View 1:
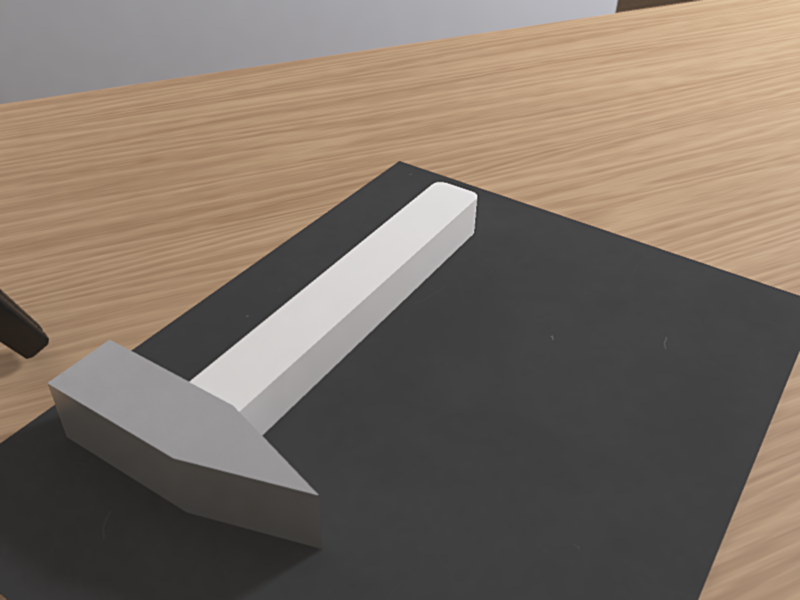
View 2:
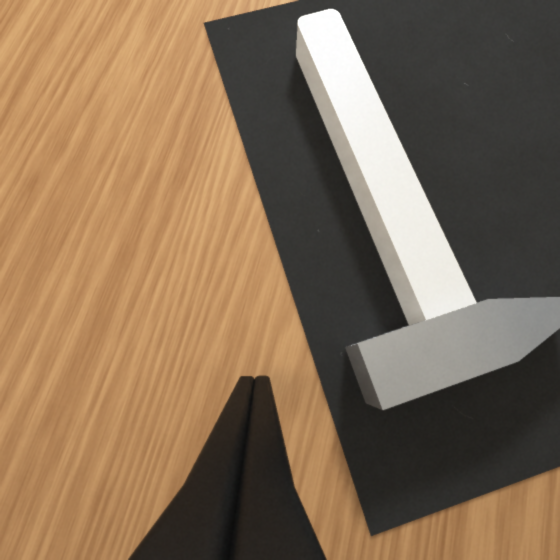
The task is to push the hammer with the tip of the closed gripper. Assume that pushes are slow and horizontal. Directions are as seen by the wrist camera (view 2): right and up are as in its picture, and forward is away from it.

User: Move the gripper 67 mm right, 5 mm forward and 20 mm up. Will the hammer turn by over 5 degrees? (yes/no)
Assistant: no

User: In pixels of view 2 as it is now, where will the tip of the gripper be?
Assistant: [405, 337]

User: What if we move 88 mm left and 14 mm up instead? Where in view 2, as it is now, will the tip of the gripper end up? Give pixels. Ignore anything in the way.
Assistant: [50, 353]
